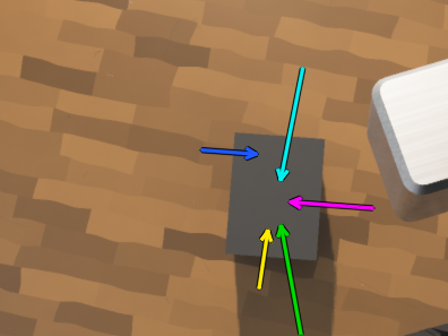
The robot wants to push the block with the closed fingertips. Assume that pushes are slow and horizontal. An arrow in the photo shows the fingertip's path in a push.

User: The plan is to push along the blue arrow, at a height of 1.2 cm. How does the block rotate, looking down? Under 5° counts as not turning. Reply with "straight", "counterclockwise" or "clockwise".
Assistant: clockwise

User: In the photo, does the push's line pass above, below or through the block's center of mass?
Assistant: Above it

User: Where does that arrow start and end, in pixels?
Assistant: From (202, 150) to (255, 154)
